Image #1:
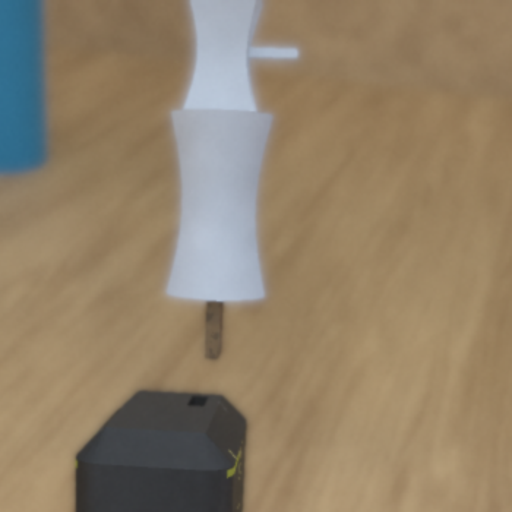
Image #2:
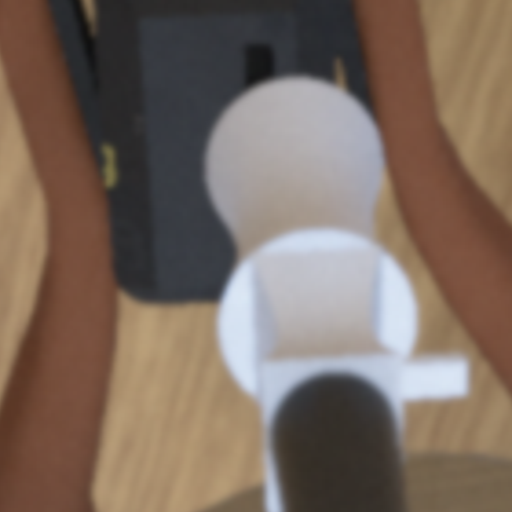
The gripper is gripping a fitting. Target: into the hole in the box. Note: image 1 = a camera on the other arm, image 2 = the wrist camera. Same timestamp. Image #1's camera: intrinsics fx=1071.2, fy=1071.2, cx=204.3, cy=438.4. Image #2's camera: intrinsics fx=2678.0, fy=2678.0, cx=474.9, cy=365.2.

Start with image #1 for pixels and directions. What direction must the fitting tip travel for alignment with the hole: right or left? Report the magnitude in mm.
left, 1 mm
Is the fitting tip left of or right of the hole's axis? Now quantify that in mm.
right, 1 mm
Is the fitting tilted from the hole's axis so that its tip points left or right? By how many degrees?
0 degrees
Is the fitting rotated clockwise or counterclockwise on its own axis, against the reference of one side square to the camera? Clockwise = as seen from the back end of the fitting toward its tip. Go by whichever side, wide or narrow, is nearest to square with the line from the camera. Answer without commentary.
clockwise
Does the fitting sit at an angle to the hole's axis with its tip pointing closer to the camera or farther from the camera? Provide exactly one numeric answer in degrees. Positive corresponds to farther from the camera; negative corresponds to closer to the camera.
0
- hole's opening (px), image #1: [198, 400]
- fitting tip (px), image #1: [213, 356]
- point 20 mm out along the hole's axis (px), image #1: [205, 175]
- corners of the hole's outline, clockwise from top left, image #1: [192, 395], [209, 396], [204, 406], [186, 405]
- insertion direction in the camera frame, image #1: [-0.03, 0.97, 0.24]
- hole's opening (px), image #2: [259, 83]
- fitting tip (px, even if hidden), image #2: [287, 117]
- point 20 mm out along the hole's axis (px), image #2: [283, 268]
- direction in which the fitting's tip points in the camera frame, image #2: [-0.12, -0.53, 0.84]
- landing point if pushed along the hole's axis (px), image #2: [282, 82]
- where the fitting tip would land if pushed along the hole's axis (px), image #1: [211, 401]
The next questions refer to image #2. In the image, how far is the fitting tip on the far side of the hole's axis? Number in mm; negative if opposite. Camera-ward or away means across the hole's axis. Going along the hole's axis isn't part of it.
0
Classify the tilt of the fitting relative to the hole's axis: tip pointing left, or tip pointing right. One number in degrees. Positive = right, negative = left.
0
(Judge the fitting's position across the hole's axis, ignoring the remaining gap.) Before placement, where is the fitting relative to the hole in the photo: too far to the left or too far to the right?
It's too far to the right.
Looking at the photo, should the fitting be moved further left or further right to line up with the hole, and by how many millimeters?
Further left, 1 mm
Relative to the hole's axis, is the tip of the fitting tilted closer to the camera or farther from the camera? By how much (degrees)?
0 degrees
